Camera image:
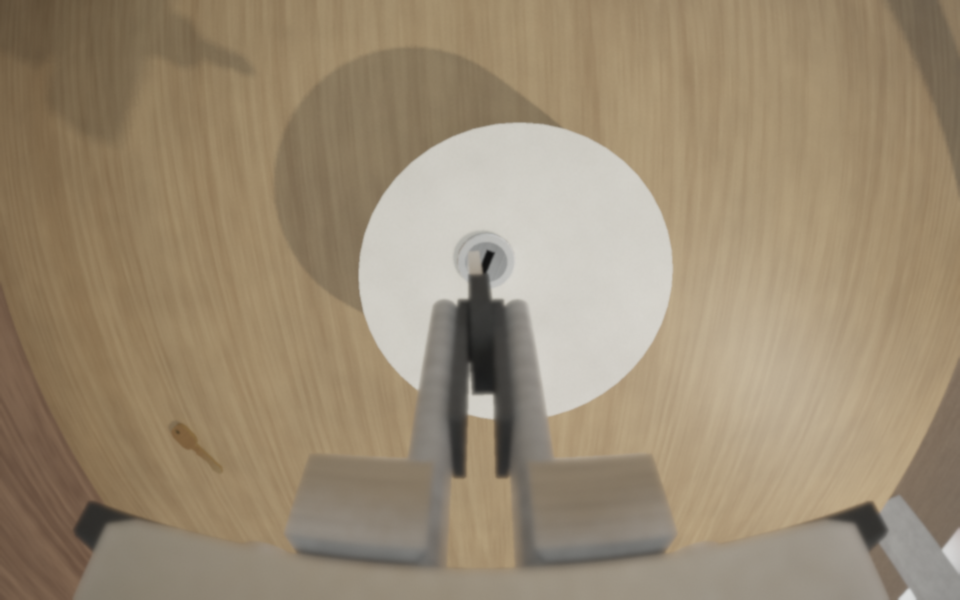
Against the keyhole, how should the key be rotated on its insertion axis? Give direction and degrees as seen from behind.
Clockwise 21°

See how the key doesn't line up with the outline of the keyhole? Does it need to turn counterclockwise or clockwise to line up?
clockwise

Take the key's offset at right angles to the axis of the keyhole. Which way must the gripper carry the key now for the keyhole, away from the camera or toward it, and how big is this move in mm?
Away from the camera, 11.6 mm.

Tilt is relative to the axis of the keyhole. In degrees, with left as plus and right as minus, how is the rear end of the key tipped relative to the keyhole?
-3°

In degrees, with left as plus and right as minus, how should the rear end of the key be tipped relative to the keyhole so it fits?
+3°

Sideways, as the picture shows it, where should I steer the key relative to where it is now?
Further right

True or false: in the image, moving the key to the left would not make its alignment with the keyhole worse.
False

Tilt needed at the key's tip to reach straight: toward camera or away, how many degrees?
Away, 7°

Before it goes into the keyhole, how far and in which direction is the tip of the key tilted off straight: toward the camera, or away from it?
7° toward the camera

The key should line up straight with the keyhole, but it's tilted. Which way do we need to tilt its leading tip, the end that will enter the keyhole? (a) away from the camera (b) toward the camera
a
